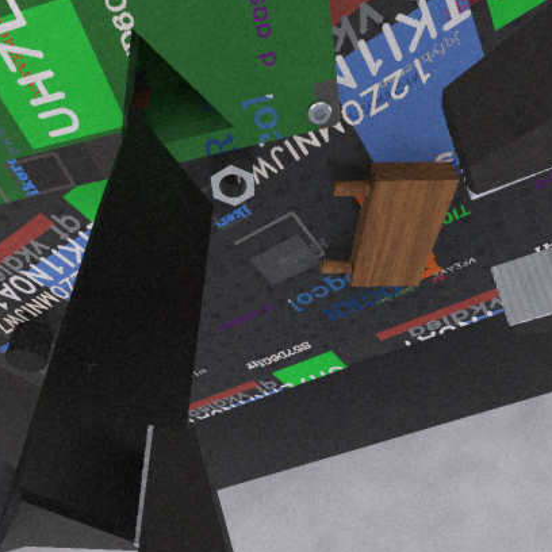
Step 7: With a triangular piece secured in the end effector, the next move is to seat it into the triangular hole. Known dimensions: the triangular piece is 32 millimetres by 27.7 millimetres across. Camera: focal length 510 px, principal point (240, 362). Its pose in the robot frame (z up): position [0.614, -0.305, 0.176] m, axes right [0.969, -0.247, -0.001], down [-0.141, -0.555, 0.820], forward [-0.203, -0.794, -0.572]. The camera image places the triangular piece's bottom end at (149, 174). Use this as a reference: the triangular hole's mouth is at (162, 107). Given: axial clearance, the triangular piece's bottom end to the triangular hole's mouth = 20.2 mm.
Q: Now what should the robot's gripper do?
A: Swing the triangular piece's tail end 2° to the right, pivoting on its tip. Twist it 12° anticlockwise, as seen from its tail end. Move the triangular piece 7.0 mm nearer to the camera. Then push it straight in.
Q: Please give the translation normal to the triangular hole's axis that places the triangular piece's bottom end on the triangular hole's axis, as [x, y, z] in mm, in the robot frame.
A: [3.9, 5.8, 0.0]
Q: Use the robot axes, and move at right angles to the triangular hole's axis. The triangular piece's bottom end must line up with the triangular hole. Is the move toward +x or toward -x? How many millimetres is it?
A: +x, 3.9 mm
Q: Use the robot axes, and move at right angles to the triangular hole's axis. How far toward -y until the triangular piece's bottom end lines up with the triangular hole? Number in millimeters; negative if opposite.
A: -5.8
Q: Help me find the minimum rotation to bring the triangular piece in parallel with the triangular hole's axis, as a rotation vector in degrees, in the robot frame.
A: [0, 3, 0]
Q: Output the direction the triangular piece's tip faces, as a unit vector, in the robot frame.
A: [0.05, 0.00, -1.00]
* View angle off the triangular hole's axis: 30°
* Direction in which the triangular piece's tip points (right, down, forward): [0.05, -0.83, 0.56]
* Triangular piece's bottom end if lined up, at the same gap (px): (155, 150)
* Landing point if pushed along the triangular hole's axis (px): (157, 130)
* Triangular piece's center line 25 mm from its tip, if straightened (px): (138, 239)
